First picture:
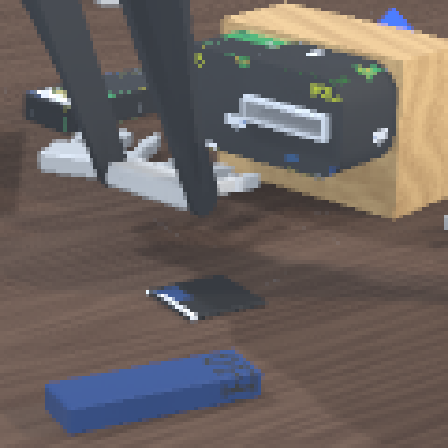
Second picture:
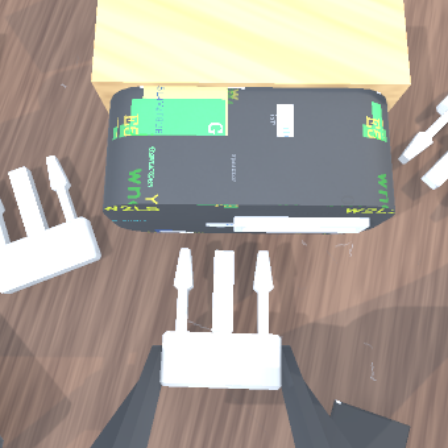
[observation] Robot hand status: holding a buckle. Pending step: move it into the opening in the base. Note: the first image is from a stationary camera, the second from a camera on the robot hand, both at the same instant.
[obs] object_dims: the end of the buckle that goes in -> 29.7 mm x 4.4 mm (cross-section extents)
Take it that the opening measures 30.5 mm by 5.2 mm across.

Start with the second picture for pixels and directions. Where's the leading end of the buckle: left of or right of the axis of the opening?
Left
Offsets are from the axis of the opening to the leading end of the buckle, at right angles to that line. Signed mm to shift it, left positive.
-21.1 mm
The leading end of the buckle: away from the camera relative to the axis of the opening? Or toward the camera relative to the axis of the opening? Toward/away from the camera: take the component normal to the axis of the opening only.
Away
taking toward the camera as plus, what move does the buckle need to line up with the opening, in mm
+19.4 mm
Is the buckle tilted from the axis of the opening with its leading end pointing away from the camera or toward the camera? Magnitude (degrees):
6° away
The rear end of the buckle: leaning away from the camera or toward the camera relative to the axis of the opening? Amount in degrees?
6° toward
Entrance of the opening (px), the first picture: (282, 118)
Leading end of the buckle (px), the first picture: (227, 171)
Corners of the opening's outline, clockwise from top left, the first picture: (245, 100), (321, 121), (320, 137), (244, 116)
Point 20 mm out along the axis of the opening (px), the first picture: (242, 132)
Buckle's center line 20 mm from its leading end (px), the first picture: (186, 178)
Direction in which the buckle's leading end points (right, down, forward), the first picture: [0.58, -0.16, 0.80]
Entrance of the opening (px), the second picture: (299, 229)
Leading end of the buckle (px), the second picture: (224, 251)
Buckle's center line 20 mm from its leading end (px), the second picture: (222, 317)
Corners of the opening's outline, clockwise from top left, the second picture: (241, 226), (361, 228), (354, 232), (240, 230)
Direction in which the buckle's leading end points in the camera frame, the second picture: [0.03, -0.95, 0.31]
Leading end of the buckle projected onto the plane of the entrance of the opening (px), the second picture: (224, 242)
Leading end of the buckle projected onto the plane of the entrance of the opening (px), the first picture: (233, 169)
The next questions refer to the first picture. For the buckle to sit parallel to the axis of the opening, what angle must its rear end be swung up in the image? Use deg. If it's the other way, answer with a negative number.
-6
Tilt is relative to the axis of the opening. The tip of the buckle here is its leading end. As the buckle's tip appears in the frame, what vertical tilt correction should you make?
Tip tilted up
